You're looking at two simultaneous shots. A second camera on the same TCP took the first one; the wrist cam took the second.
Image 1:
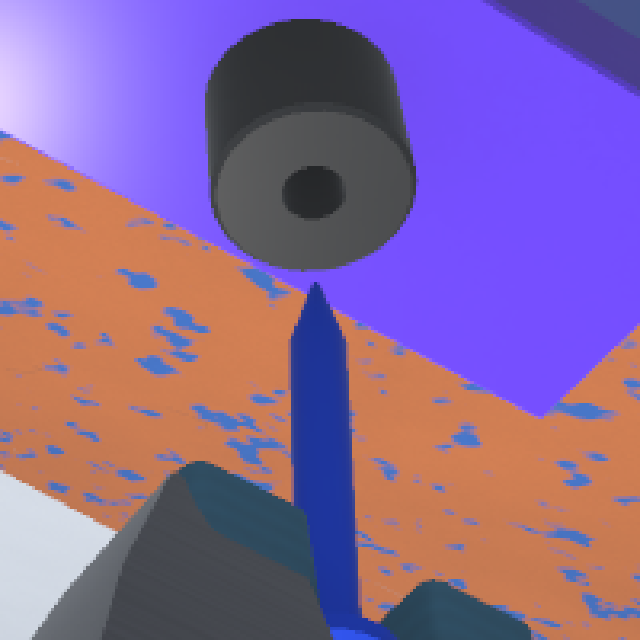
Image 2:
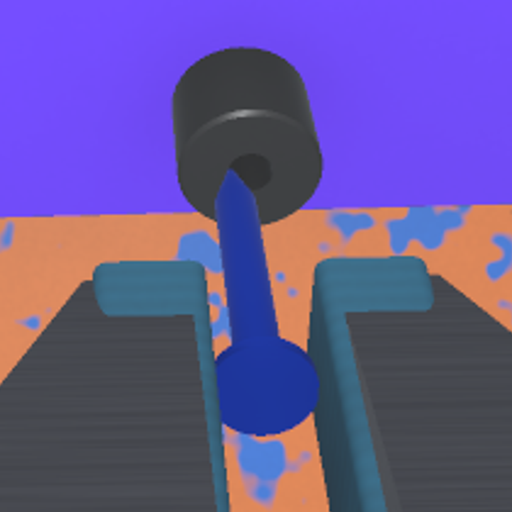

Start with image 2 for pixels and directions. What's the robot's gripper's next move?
Tilt the gripped nail's tail end 6° away from the viewer, pivoting on its tip. Move the gripped nail 2 mm to the right and 4 mm away from the viewer. Then guide it straight in.
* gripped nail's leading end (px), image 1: x=315, y=285
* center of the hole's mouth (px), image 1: x=313, y=192
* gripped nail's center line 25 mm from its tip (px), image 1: x=327, y=609
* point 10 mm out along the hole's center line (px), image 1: x=327, y=289
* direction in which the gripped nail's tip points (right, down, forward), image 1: [0.05, -0.63, 0.78]
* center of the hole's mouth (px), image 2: x=250, y=172
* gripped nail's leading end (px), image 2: x=230, y=171
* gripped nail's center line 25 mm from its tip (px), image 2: x=257, y=353
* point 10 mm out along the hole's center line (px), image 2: x=261, y=244
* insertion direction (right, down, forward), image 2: [-0.02, -0.48, 0.88]
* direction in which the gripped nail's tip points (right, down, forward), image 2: [-0.01, -0.38, 0.93]
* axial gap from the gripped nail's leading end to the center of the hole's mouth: 4 mm
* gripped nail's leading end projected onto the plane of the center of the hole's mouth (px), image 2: x=226, y=142
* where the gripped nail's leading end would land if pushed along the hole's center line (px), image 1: x=310, y=244
